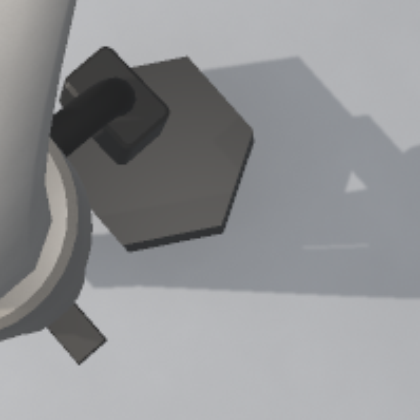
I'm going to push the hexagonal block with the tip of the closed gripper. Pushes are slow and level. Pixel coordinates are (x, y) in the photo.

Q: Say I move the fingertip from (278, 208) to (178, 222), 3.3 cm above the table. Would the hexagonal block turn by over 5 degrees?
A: Yes
